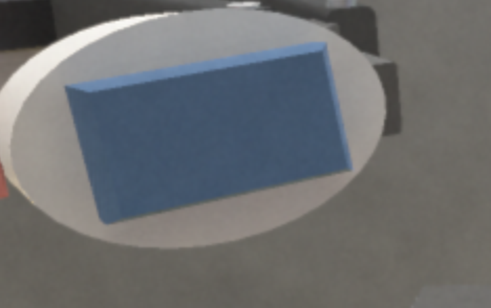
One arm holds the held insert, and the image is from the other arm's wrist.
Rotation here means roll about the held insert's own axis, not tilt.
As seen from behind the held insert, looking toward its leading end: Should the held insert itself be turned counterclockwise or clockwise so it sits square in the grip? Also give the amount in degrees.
4° counterclockwise
